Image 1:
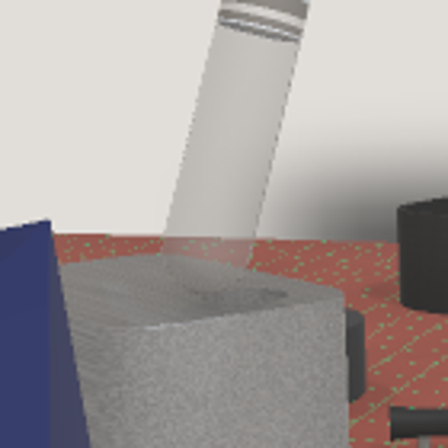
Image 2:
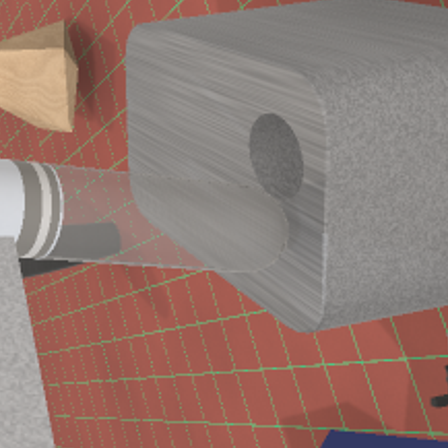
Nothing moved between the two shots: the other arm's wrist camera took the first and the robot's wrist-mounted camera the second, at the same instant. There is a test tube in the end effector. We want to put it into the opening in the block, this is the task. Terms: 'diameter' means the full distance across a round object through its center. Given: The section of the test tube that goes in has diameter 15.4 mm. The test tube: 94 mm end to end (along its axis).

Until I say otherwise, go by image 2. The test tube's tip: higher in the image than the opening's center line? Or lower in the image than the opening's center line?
lower

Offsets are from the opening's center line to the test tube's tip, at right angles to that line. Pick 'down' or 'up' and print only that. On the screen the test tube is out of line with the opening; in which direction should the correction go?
up

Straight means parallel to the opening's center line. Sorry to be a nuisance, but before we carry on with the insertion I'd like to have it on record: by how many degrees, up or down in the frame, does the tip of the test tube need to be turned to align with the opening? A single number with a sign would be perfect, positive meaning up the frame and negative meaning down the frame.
+13°

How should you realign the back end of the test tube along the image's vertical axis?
Tilt it down

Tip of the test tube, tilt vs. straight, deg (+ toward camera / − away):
-10°

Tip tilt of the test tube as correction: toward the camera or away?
As correction, the tip should be tilted 10° toward the camera.
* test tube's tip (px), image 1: (195, 293)
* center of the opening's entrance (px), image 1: (243, 296)
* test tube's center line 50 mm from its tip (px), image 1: (262, 13)
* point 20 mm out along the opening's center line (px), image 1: (240, 184)
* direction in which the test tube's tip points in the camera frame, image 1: [-0.23, 0.96, -0.14]
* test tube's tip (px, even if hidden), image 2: (275, 231)
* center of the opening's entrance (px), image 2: (274, 156)
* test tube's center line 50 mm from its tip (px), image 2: (21, 208)
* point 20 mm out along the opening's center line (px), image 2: (172, 173)
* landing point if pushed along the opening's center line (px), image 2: (288, 228)
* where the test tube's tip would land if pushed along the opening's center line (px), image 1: (196, 308)
